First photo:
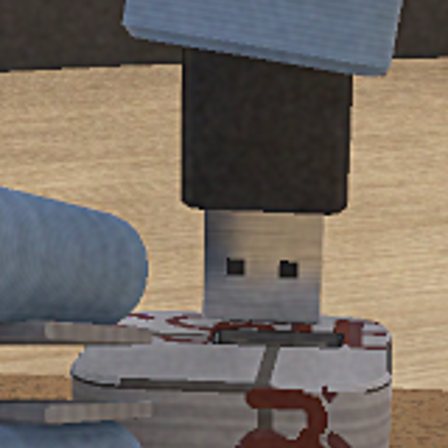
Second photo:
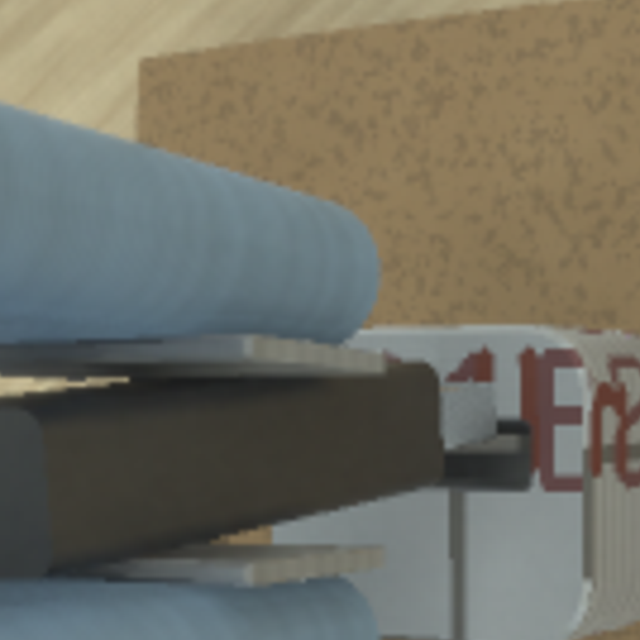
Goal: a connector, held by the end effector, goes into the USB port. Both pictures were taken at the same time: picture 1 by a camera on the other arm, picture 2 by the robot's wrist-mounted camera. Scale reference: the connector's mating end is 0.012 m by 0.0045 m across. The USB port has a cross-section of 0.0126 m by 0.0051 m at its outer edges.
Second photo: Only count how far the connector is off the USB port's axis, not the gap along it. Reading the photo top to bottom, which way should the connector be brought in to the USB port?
Toward the bottom
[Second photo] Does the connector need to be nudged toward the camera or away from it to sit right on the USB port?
Toward it
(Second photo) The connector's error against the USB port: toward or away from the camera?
Away
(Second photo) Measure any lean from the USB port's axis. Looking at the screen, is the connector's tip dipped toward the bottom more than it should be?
No
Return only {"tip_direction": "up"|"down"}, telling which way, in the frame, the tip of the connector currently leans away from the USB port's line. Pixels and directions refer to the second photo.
{"tip_direction": "up"}
